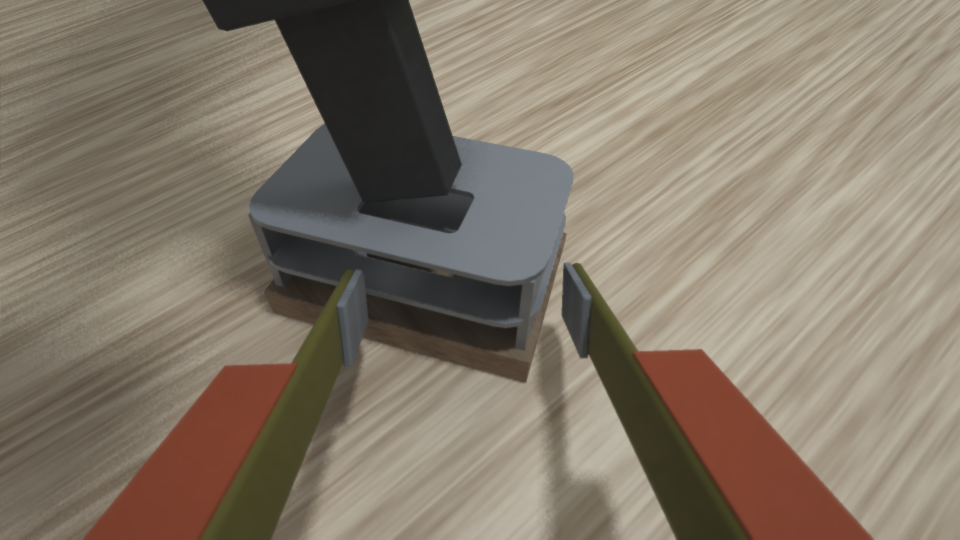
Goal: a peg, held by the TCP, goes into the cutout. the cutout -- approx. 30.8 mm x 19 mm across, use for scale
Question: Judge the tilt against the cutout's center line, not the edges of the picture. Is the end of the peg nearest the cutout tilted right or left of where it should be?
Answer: right
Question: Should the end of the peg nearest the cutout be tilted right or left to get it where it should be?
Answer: left
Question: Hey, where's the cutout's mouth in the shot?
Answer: x=416, y=202
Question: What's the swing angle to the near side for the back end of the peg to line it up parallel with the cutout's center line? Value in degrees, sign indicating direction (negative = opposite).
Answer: 8
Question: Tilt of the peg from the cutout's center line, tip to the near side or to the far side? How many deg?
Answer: Near side, 8°
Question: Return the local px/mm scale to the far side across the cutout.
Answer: 2.2
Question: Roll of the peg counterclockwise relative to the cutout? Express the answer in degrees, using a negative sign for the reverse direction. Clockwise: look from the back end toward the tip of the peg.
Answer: 4
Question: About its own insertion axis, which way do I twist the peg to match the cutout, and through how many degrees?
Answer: Clockwise, through 4 degrees.
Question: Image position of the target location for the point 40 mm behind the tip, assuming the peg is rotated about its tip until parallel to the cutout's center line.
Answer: x=400, y=48
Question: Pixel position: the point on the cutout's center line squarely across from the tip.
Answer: x=415, y=191
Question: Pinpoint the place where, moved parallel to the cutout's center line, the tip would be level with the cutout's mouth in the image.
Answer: x=414, y=197
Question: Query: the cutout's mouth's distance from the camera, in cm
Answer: 15.6 cm
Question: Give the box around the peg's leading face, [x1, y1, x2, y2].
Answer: [367, 169, 459, 203]
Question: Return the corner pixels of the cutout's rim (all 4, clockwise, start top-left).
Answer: x=381, y=173, x=476, y=193, x=455, y=235, x=353, y=211
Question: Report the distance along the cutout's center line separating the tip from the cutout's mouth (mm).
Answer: 4.0 mm
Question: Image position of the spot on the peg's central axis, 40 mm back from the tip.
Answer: x=358, y=47
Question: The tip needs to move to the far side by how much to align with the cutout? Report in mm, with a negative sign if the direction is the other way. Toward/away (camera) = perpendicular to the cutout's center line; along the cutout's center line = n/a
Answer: -2.6
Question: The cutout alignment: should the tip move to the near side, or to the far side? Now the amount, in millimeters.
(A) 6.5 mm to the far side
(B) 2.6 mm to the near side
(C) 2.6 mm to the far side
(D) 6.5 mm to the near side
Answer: B
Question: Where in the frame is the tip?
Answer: x=413, y=186
